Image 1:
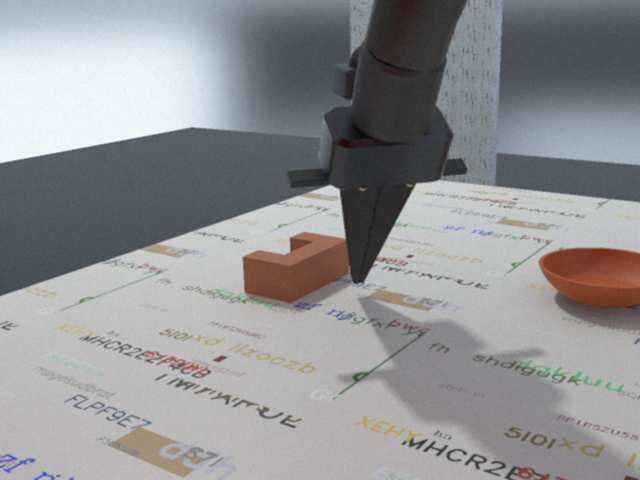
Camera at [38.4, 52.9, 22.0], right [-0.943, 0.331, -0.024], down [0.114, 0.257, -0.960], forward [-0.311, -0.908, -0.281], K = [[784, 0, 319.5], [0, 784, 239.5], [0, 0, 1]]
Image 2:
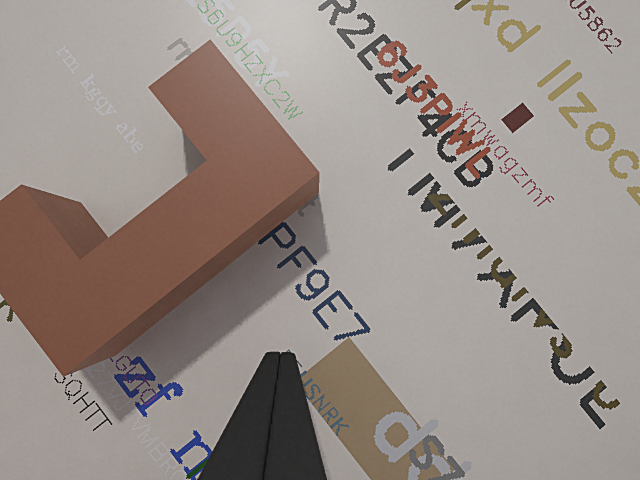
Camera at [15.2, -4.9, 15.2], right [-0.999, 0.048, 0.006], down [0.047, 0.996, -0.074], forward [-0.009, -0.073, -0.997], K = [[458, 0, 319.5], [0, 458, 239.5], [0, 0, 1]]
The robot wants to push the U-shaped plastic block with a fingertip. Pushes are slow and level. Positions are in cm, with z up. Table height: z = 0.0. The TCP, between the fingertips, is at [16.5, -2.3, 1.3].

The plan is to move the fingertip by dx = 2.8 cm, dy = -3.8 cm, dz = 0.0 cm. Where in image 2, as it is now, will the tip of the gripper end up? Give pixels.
[184, 240]

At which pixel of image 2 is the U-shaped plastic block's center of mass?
[167, 221]

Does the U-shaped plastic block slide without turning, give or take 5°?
Yes.

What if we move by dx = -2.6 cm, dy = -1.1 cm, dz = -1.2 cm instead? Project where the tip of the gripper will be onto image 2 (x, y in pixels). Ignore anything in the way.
[362, 318]

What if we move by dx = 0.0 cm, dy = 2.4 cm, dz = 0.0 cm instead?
[284, 443]

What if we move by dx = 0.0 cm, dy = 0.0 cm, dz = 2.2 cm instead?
[274, 378]

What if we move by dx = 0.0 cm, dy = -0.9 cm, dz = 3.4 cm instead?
[267, 350]

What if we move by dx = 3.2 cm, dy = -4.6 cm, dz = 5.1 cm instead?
[86, 182]
